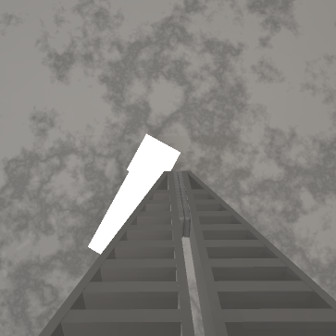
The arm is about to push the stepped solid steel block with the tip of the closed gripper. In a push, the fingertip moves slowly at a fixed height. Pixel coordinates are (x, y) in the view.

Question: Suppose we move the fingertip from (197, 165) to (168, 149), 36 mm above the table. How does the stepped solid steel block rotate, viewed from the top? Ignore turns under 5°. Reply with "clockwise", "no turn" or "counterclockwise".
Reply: counterclockwise
